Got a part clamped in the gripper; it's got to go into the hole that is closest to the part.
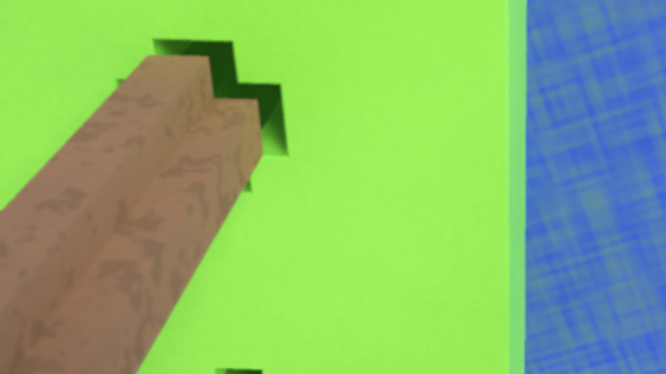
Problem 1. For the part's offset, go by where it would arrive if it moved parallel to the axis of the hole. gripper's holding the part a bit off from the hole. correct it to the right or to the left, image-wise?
to the right
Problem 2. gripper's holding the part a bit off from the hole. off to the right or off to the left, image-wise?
to the left
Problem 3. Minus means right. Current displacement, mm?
0.9 mm
